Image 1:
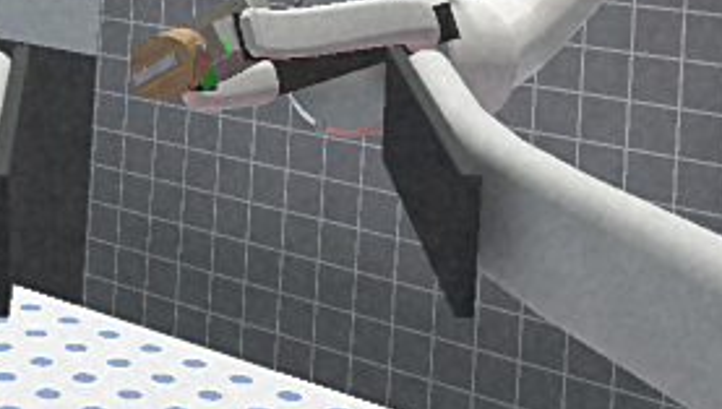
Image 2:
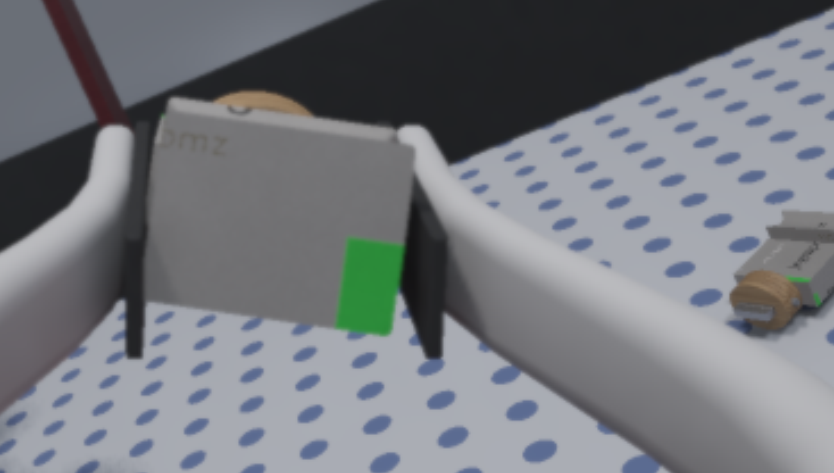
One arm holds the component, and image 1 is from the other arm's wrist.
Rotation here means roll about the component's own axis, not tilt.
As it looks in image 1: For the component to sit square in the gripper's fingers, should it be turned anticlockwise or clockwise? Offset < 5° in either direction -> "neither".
clockwise

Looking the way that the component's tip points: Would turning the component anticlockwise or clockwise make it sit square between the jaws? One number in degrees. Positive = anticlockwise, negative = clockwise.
7.9

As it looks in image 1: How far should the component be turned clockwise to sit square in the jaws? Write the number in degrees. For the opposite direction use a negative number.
7.9

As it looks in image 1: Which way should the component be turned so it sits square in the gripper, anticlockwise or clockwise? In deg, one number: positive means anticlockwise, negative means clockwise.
-7.9
